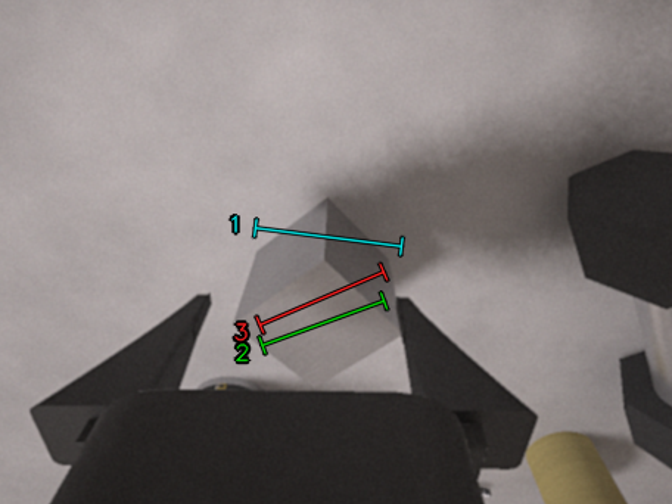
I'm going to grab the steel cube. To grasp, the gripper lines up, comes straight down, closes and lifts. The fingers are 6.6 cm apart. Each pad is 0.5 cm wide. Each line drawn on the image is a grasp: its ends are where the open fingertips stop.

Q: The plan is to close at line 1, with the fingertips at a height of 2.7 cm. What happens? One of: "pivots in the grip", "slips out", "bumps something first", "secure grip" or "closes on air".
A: slips out
